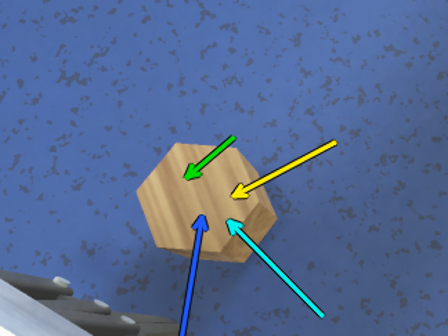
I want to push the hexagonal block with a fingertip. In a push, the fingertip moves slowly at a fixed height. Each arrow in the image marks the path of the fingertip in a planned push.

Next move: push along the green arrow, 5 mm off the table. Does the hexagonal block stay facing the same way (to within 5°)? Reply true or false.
false
